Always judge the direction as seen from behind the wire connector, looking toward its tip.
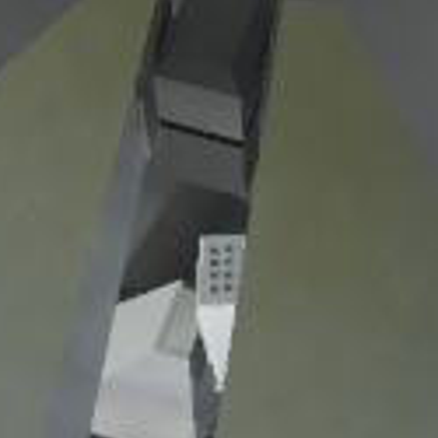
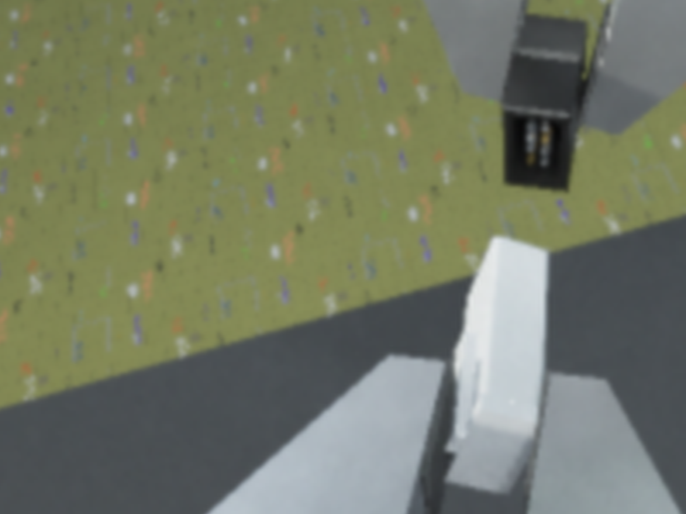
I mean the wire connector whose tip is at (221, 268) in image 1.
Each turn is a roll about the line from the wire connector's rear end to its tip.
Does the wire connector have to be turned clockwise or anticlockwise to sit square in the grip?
Anticlockwise
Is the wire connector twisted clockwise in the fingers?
Yes
